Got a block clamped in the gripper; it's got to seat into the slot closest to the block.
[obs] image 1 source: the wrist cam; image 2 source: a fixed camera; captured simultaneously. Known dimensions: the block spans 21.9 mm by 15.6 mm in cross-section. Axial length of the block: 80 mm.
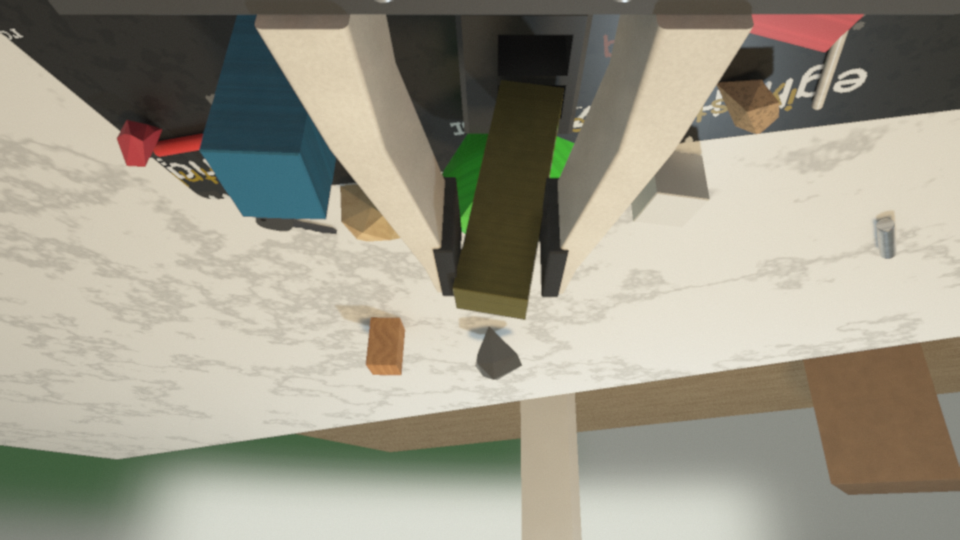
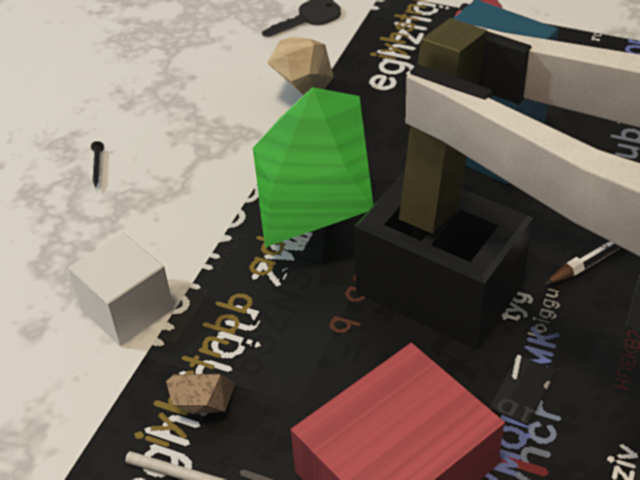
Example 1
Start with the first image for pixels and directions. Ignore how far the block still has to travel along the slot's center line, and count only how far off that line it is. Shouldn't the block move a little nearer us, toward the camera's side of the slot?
No
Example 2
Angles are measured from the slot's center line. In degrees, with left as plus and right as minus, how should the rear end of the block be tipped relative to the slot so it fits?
-9.6°
